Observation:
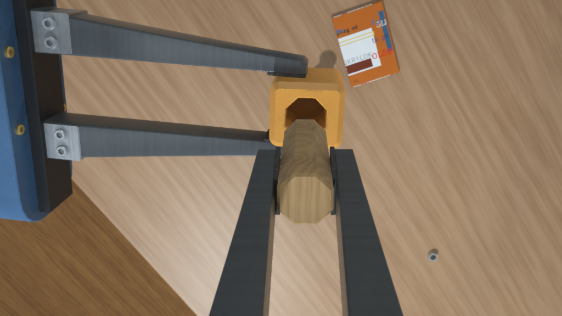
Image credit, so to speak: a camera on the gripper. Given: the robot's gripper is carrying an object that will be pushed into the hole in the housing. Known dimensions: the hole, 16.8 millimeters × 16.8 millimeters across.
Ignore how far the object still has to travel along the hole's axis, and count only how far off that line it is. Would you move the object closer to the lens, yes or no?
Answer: Yes
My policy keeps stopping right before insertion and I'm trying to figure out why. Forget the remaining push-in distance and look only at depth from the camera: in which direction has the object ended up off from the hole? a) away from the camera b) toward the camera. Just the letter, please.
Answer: a
